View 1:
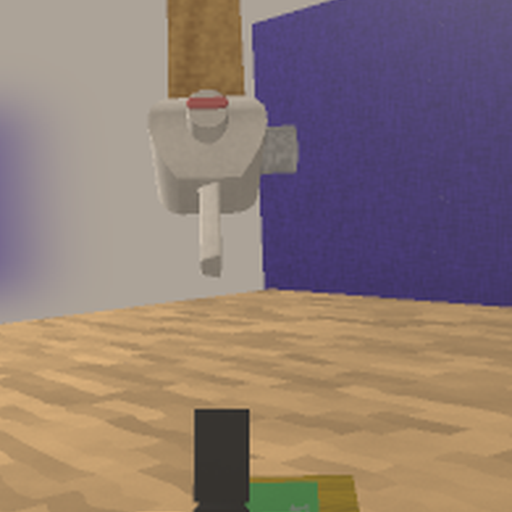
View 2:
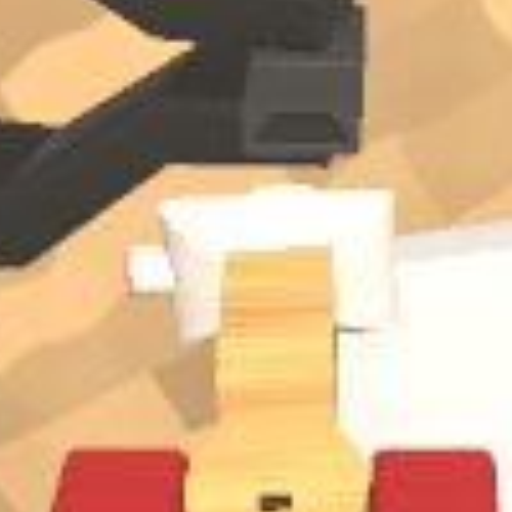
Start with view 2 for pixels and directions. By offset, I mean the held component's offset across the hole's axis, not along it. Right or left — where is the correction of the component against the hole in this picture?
Right
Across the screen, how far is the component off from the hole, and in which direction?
1 mm to the left
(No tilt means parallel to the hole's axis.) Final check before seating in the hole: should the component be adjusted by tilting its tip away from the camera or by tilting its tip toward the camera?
It should be adjusted by tilting its tip 2° toward the camera.
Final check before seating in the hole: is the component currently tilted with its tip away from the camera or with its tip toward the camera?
It is tilted with its tip 2° away from the camera.
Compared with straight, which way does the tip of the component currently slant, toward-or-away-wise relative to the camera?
Away from the camera
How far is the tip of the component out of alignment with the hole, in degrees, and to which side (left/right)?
3 degrees, left
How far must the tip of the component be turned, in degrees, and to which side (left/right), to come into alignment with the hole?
3 degrees, right
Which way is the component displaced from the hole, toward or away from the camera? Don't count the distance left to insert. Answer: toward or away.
toward
